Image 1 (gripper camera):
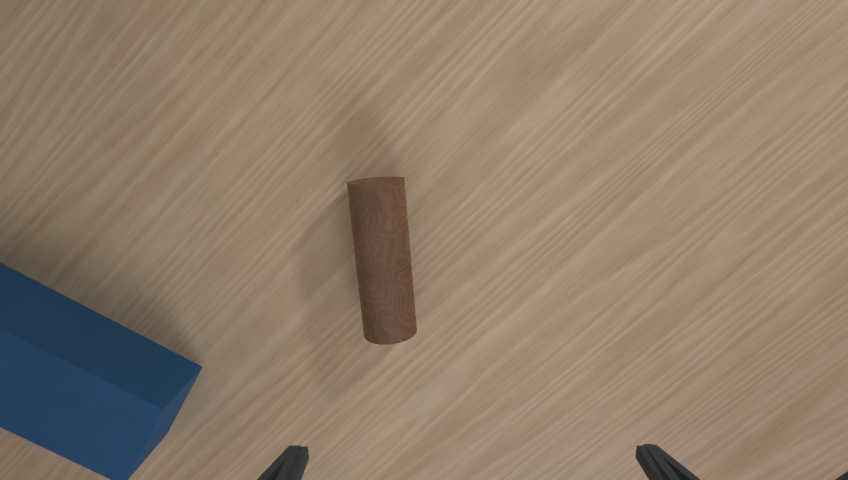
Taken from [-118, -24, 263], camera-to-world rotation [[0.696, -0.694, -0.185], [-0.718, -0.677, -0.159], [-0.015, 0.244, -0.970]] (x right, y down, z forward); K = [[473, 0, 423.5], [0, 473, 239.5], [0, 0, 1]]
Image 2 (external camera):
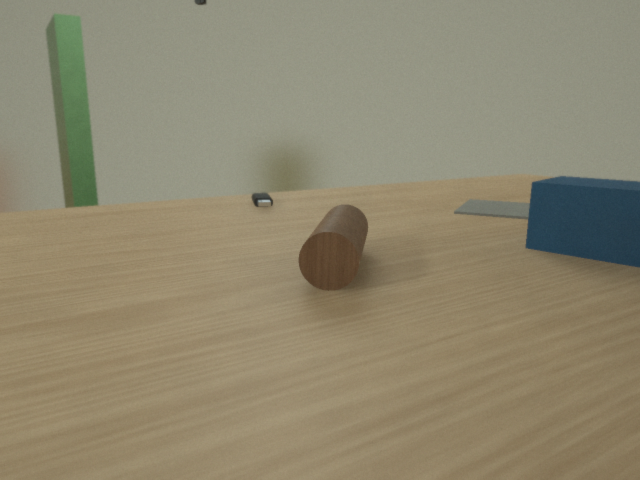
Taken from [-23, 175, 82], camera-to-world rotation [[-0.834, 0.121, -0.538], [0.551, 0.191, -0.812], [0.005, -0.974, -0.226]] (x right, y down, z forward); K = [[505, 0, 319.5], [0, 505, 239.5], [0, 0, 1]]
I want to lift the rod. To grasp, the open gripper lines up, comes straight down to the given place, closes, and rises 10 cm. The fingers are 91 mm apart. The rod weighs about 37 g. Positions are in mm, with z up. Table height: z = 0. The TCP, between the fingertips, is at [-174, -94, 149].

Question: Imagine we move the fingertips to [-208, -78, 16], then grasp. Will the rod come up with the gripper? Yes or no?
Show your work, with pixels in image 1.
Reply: Open fingertips: [307, 310] and [469, 308]
Their height above the table: 16 mm
Way in: clear.
The fingers overlap it by 15 mm from their tips.
Width at the pads: 29 mm
Once gripped, the pads press on it about 5° from head-on.
Weight: about 37 g
Center of mass: [383, 259], 29 mm horizontally from the middle of where it's gripped
The pads can hold that.
Answer: Yes
